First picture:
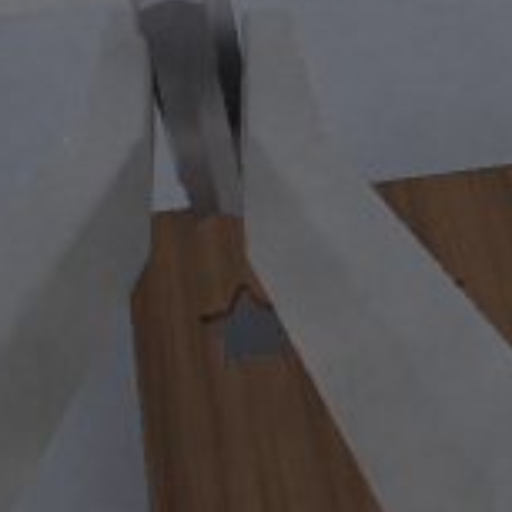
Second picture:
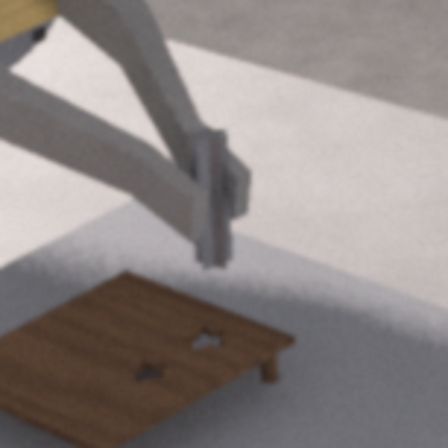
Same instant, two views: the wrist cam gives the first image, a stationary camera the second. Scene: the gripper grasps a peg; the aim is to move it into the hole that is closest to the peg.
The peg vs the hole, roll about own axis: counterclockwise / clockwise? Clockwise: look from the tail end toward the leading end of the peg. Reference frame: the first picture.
clockwise
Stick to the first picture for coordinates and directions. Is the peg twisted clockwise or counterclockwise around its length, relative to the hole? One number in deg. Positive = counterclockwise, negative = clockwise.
-7
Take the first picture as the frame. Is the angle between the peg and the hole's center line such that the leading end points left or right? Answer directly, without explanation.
right
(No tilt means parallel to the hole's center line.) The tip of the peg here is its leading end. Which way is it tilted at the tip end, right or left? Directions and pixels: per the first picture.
right
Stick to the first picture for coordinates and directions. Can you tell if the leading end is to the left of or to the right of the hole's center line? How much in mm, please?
left, 2.1 mm
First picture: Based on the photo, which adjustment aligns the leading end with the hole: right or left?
right
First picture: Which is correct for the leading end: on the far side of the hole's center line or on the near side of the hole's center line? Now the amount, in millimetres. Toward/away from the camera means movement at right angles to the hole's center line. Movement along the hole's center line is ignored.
far side, 4.4 mm
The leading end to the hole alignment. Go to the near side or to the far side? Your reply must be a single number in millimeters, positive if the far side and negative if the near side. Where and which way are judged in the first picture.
-4.4
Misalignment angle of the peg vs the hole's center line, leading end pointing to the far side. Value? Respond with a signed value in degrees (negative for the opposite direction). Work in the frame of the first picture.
0
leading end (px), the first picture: (220, 190)
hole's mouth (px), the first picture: (249, 325)
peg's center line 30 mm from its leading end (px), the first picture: (182, 20)
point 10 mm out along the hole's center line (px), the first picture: (246, 282)
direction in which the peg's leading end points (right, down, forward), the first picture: [0.14, 0.66, 0.74]
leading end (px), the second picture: (214, 263)
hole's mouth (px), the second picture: (205, 337)
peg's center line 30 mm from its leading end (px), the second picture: (209, 157)
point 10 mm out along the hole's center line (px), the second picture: (202, 305)
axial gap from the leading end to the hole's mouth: 23.2 mm
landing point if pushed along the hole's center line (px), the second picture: (222, 339)
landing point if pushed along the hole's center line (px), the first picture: (230, 296)
